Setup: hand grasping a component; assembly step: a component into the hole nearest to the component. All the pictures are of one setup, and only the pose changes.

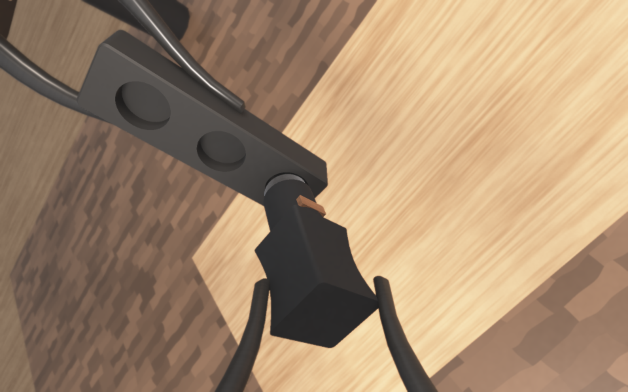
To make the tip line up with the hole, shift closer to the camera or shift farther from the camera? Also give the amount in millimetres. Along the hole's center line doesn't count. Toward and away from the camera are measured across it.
1.9 mm farther

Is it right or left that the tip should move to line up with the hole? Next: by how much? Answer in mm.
0.9 mm right

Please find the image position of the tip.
(285, 190)

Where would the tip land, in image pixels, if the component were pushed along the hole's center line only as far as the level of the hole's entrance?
(285, 187)

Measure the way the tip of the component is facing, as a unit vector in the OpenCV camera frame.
[-0.25, -0.60, 0.76]

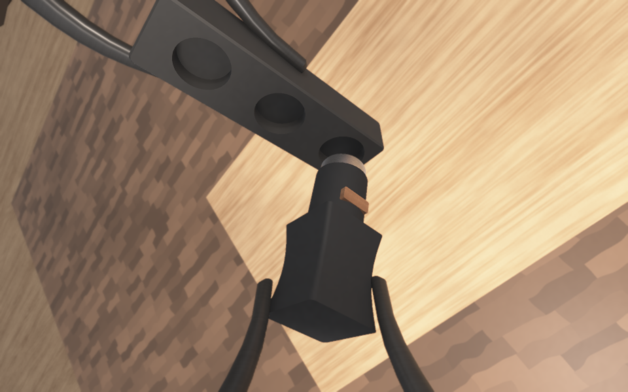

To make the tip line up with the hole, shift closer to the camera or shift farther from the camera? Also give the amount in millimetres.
0.1 mm farther

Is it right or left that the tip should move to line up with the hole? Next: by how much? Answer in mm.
0.3 mm left

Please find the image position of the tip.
(343, 168)

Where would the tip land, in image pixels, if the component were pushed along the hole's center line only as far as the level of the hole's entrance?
(342, 153)

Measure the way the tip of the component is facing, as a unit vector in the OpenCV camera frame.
[0.17, -0.77, 0.61]
